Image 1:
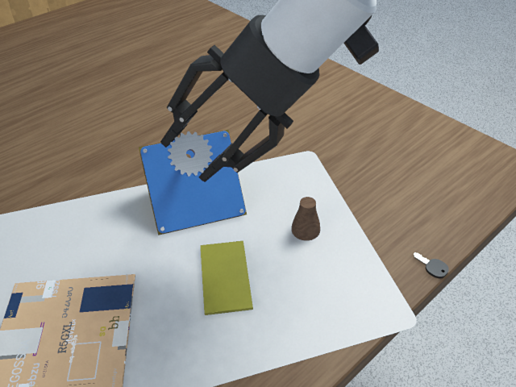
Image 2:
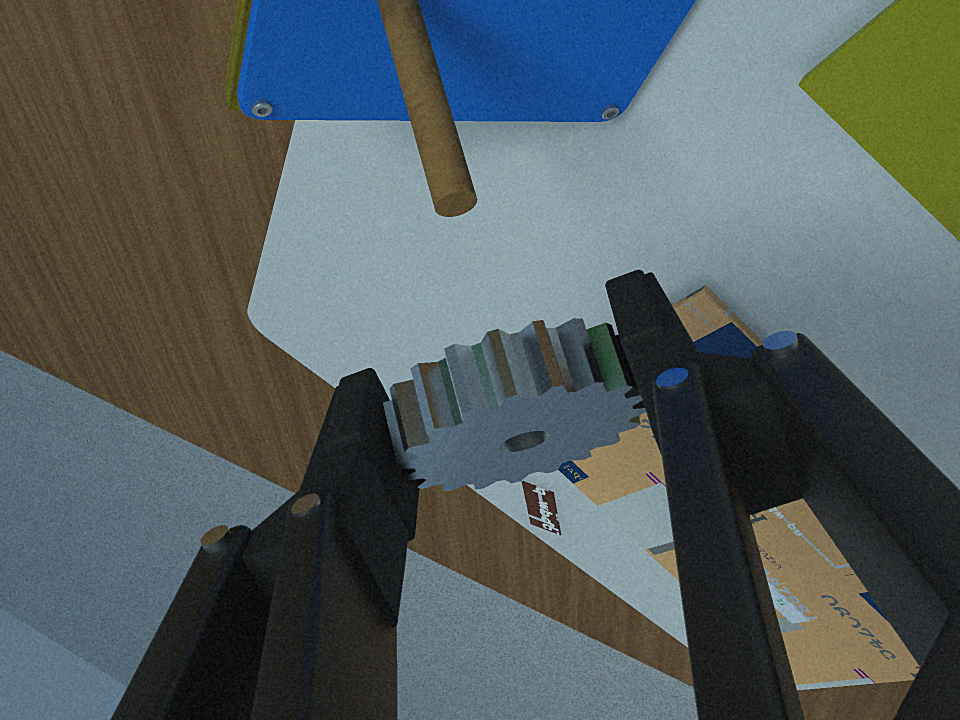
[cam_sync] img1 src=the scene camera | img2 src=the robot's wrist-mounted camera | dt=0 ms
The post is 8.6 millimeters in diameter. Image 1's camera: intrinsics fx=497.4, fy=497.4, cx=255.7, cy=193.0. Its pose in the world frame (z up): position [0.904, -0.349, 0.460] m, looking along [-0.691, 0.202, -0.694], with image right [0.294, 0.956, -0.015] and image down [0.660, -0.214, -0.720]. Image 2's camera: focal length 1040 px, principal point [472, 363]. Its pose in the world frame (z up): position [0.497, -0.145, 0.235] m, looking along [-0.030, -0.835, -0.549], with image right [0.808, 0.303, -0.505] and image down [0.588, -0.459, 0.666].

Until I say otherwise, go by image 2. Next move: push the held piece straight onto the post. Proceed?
Yes. It's lined up and straight, so guide it straight on.

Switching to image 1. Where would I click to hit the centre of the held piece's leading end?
[189, 154]

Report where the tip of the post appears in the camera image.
[187, 157]

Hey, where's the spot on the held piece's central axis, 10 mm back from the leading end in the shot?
[190, 153]

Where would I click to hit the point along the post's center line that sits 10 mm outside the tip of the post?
[187, 157]

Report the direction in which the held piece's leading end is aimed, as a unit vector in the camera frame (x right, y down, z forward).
[-0.21, 0.01, 0.98]

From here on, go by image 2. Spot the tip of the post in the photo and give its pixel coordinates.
[456, 204]

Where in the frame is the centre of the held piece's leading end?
[507, 381]

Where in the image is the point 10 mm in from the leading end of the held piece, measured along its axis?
[521, 432]

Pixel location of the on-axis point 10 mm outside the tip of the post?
[468, 247]

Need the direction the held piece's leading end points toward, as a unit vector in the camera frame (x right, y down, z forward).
[-0.24, -0.88, 0.40]

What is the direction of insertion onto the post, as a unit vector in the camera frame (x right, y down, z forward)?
[-0.24, -0.88, 0.40]

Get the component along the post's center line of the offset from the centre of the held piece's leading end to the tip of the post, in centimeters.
3.88 cm

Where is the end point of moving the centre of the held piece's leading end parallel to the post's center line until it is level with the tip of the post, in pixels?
[456, 204]

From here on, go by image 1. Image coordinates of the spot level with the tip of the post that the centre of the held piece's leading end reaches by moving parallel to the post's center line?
[187, 157]
